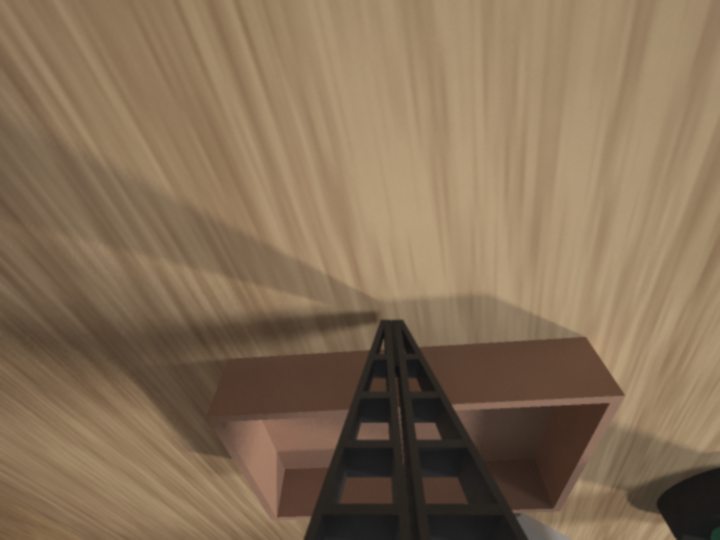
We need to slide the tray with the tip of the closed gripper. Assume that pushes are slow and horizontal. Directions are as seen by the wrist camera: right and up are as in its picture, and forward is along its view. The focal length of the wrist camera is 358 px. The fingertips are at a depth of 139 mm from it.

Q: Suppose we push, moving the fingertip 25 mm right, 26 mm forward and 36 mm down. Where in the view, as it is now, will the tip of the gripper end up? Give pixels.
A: (441, 394)

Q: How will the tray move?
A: It slides, and turns clockwise by about 15° (seen from above).
